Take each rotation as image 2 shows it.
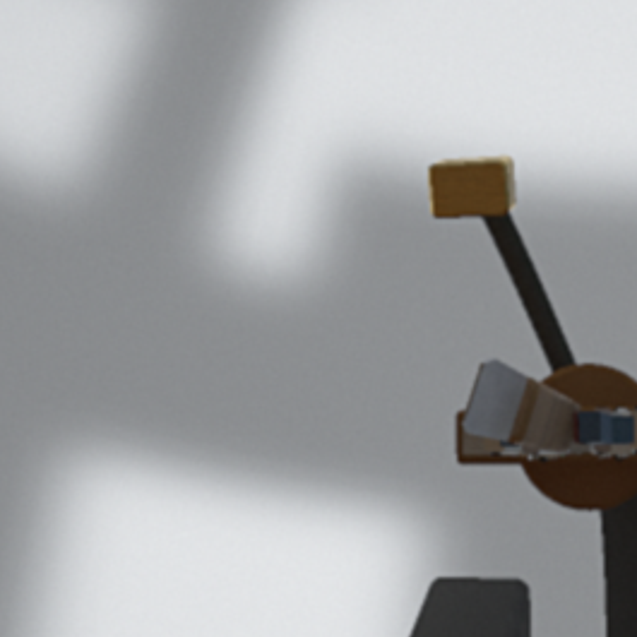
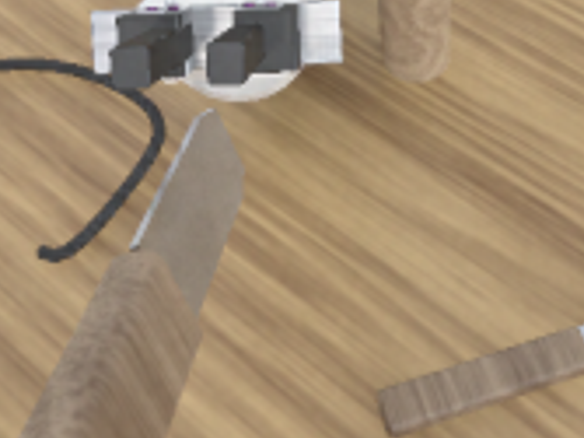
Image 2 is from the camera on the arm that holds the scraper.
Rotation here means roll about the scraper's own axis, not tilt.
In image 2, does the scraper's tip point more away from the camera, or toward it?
Away
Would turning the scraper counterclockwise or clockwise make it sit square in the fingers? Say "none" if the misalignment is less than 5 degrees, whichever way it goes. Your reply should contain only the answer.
Clockwise
